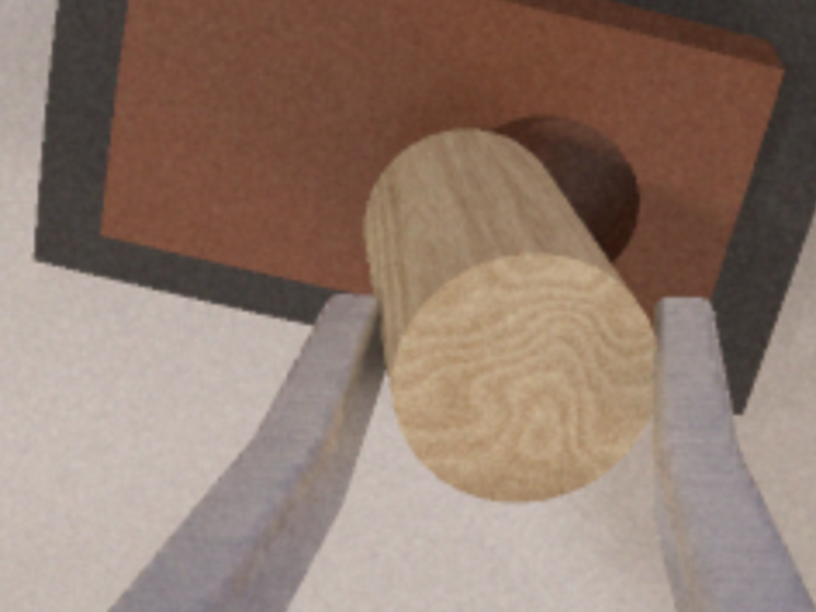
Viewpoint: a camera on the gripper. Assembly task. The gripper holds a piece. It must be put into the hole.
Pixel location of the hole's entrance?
(544, 205)
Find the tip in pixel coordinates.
(464, 226)
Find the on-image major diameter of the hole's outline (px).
189
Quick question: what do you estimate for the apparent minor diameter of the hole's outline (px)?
173
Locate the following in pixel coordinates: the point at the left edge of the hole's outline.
(450, 196)
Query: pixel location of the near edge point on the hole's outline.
(554, 116)
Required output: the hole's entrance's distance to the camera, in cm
20.2 cm
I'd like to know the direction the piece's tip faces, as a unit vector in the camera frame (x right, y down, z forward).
[-0.28, -0.29, 0.91]
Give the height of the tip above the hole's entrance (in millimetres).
11
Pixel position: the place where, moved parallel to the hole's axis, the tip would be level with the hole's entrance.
(468, 195)
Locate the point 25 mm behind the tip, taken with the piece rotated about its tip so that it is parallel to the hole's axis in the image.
(451, 309)
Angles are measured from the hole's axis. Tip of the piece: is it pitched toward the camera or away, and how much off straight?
Away, 8°
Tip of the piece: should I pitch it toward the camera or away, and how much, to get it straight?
Toward, 8°
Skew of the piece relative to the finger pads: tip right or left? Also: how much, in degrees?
15° left
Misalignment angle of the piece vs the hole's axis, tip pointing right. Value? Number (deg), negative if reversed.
-10
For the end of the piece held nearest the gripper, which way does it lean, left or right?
right
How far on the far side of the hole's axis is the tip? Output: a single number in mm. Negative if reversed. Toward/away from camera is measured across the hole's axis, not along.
0
